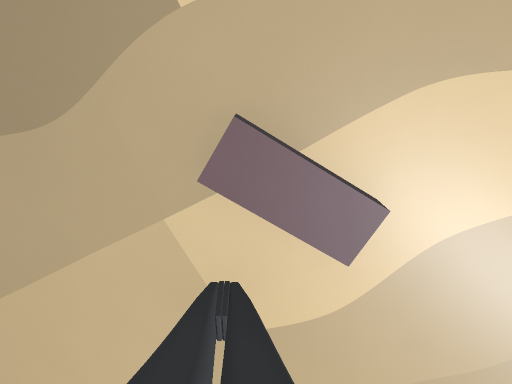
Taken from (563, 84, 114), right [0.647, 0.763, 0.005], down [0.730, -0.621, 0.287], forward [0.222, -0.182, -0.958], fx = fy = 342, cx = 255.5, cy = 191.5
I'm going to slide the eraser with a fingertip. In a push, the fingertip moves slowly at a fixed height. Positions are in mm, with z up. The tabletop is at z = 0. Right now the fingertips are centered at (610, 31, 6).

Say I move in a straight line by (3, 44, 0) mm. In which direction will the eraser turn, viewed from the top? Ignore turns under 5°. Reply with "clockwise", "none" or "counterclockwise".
counterclockwise

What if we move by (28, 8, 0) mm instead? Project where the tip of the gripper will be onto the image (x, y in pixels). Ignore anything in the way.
(290, 330)

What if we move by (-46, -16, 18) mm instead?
(72, 254)
